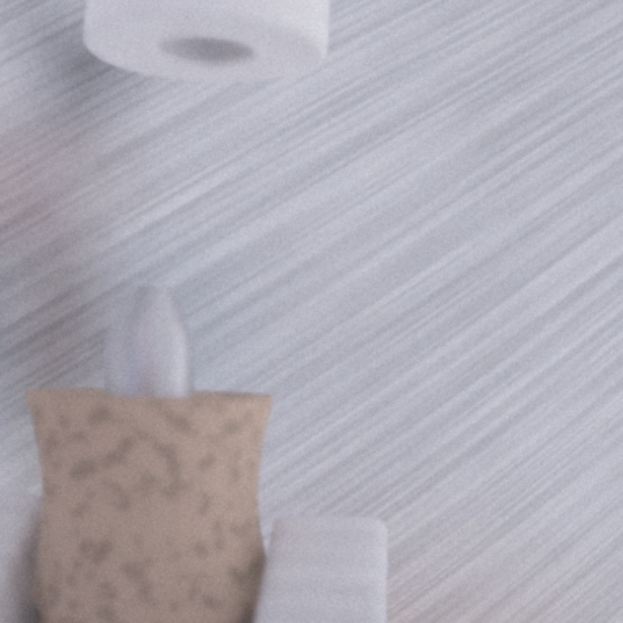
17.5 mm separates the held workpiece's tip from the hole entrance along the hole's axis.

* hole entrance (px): (204, 53)
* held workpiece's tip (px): (150, 287)
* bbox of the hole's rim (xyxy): [156, 38, 252, 65]
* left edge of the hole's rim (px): (156, 50)
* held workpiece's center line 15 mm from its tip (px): (150, 486)
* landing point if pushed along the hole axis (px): (162, 60)
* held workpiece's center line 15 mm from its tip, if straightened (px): (147, 484)
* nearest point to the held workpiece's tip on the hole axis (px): (193, 288)

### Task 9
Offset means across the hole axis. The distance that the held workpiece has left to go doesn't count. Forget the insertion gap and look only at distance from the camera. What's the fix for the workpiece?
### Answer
Move it toward the camera.

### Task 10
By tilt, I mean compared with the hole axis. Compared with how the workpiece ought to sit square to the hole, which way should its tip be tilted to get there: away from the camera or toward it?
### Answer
Toward it

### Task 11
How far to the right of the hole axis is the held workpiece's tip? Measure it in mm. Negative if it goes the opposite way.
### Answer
-3.2

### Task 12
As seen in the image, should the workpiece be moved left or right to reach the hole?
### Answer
Right
